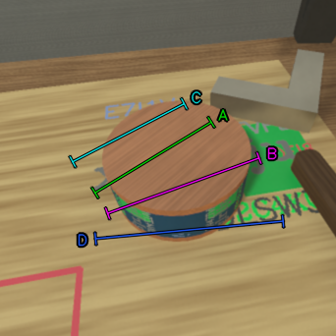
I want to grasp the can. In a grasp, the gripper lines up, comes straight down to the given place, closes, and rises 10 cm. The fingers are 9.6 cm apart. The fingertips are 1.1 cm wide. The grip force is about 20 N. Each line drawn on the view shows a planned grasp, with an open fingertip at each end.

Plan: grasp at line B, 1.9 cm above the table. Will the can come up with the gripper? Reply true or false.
true
